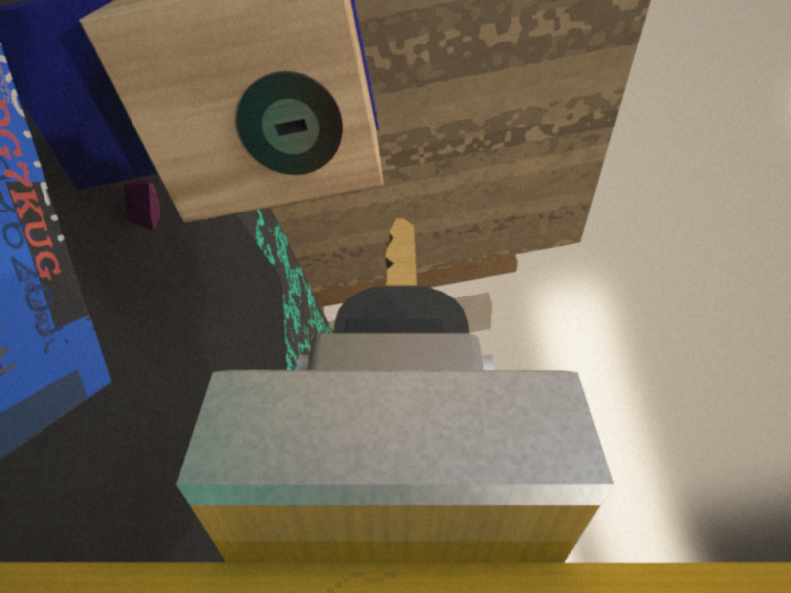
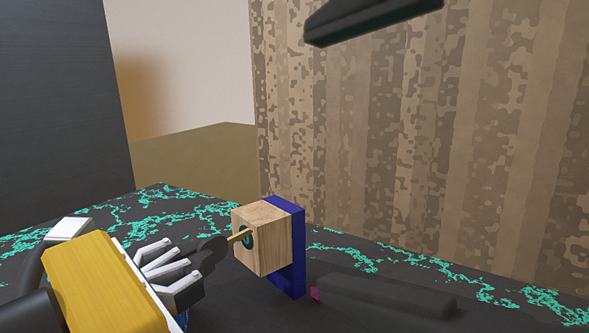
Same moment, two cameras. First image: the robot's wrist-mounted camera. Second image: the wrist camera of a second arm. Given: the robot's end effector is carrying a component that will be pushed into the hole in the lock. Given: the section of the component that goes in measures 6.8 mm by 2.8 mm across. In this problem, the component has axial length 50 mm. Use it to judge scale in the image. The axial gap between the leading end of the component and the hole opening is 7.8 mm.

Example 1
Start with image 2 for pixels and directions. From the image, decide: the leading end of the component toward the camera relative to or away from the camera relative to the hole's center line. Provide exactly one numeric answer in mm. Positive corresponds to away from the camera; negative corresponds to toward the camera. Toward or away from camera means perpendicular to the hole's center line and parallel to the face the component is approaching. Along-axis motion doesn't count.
-32.3
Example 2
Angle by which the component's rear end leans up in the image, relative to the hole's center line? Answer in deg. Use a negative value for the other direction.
-6
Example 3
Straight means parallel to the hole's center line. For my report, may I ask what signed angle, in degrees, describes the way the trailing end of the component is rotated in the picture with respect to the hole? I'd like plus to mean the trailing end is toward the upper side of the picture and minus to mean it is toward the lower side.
-6°
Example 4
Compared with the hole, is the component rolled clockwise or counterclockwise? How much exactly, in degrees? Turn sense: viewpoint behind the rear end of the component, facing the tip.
clockwise, 9°
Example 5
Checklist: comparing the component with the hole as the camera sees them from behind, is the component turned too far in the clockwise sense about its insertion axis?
Yes
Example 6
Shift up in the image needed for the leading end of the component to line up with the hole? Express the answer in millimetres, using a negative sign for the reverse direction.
-3.9
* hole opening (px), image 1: (290, 127)
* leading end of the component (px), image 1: (399, 223)
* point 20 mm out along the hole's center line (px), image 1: (283, 166)
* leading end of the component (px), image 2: (251, 230)
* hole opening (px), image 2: (245, 237)
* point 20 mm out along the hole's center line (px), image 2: (226, 244)
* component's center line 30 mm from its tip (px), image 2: (220, 246)
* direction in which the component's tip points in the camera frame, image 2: [0.73, -0.32, 0.60]
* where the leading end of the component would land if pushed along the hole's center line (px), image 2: (259, 227)
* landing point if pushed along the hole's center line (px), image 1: (397, 207)
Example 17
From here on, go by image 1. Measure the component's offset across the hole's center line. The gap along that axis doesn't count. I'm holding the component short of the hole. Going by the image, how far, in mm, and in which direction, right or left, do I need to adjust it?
24.9 mm, left
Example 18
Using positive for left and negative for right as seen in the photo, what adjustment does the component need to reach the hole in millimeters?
+24.9 mm
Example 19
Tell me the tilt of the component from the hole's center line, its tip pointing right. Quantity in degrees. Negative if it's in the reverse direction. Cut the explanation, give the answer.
5
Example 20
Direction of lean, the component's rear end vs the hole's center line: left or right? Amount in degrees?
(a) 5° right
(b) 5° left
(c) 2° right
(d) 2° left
b
